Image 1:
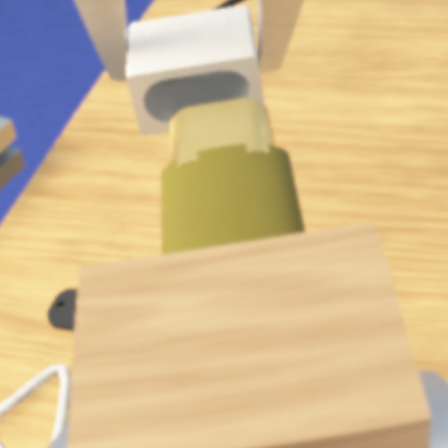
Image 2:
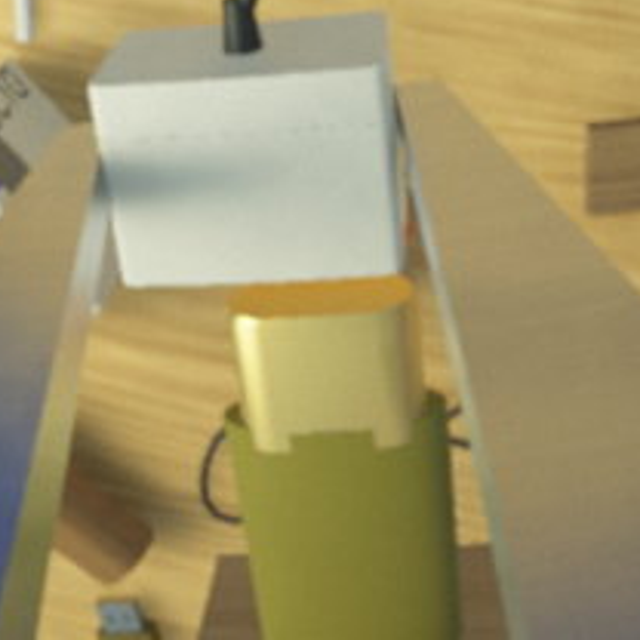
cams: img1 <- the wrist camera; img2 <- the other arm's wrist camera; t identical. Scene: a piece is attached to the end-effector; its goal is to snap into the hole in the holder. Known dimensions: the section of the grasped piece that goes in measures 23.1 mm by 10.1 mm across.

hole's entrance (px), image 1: (197, 97)
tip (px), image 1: (219, 119)
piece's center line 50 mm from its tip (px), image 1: (237, 275)
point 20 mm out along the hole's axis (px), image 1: (200, 149)
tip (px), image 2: (319, 295)
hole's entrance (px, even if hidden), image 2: (270, 242)
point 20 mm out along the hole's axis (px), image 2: (288, 377)
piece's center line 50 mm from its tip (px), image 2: (356, 584)
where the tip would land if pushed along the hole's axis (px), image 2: (311, 235)
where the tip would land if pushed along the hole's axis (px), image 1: (217, 97)
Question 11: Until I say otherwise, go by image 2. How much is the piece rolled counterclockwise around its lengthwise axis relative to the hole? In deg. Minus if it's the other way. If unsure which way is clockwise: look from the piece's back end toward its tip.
0.0
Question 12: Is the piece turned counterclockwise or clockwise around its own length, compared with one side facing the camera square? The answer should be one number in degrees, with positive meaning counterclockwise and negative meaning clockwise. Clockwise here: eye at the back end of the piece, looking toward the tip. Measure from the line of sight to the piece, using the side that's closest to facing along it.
8.5
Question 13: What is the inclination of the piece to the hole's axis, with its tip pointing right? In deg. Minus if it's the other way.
-0.7
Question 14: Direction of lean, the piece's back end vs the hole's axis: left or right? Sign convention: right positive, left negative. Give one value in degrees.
0.7
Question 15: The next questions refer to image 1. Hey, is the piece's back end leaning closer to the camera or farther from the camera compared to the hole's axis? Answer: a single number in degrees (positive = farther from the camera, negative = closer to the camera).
-0.9
